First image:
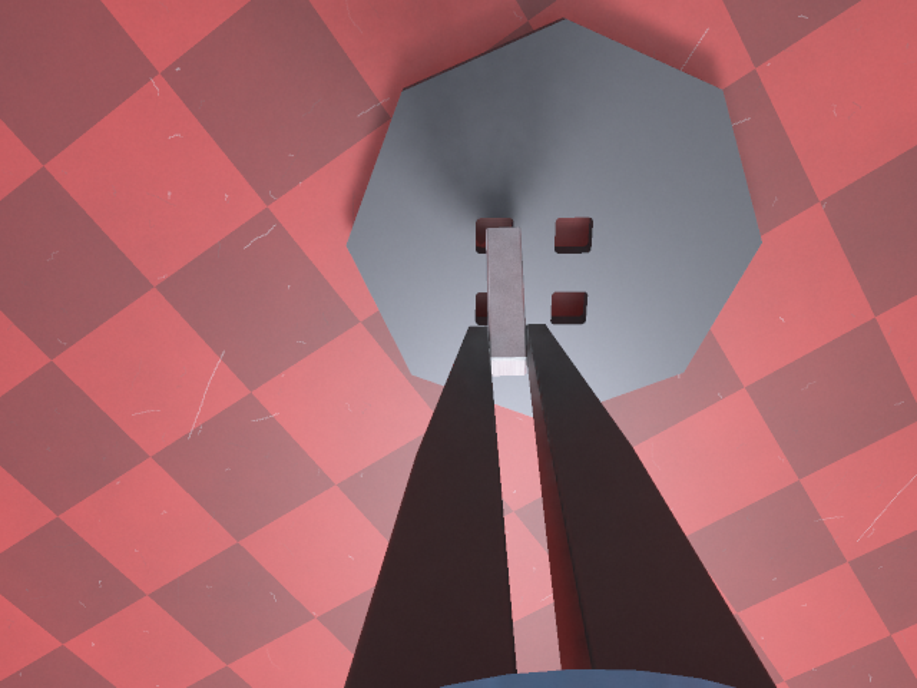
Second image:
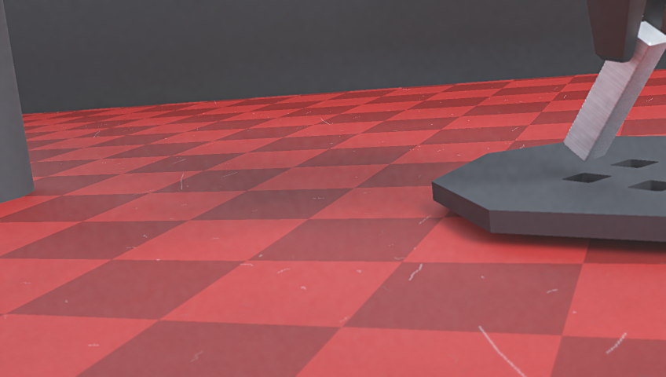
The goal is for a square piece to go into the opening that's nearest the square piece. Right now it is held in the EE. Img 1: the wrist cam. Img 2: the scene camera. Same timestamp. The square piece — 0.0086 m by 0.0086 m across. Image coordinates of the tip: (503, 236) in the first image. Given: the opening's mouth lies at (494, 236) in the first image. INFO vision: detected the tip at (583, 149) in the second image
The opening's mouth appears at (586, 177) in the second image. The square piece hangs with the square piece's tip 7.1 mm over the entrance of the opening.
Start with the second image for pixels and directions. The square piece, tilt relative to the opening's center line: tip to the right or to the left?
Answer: Left
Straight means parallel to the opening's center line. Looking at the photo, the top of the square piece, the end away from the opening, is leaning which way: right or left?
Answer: right
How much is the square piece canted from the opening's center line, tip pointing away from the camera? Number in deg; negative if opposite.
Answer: +24
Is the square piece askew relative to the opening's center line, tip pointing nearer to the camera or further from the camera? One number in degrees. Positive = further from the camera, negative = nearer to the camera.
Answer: +24
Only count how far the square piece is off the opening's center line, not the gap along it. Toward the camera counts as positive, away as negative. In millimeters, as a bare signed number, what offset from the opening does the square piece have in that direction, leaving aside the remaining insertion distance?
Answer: -2.8
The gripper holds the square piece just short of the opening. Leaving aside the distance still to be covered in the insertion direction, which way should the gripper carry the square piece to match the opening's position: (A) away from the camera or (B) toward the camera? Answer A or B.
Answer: B
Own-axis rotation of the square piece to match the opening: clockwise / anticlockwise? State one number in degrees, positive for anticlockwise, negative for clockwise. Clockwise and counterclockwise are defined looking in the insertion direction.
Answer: -2
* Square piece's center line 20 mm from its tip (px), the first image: (505, 304)
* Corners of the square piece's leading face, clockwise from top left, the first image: (487, 227), (518, 227), (517, 245), (487, 246)
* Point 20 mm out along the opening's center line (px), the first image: (498, 262)
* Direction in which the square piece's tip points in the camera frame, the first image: [0.00, -0.87, 0.49]
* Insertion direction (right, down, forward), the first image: [-0.01, -0.44, 0.90]
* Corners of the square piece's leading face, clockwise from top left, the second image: (564, 144), (581, 138), (602, 155), (584, 161)
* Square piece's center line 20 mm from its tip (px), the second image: (616, 89)
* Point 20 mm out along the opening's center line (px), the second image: (583, 103)
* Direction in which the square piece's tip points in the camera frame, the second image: [-0.24, 0.74, 0.63]
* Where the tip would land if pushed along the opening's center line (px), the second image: (584, 175)
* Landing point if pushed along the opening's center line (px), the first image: (501, 228)
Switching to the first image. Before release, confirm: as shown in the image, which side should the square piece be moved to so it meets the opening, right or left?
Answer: Left
